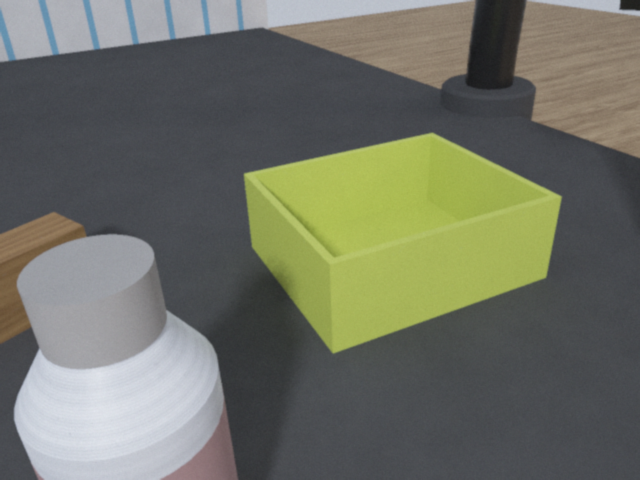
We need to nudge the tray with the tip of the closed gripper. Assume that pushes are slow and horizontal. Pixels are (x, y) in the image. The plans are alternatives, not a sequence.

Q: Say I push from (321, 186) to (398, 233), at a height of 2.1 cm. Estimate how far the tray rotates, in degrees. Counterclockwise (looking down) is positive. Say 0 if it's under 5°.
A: 0

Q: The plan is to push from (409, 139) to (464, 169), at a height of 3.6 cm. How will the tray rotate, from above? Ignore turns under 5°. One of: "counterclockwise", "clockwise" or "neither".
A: clockwise

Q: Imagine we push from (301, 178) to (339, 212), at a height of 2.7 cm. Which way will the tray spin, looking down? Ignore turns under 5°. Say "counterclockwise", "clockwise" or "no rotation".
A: counterclockwise

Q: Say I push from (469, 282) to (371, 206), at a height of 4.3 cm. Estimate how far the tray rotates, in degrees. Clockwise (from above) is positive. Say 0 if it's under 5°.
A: 13

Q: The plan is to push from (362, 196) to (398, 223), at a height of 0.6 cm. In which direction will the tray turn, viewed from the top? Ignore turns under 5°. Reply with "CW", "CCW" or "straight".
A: CW
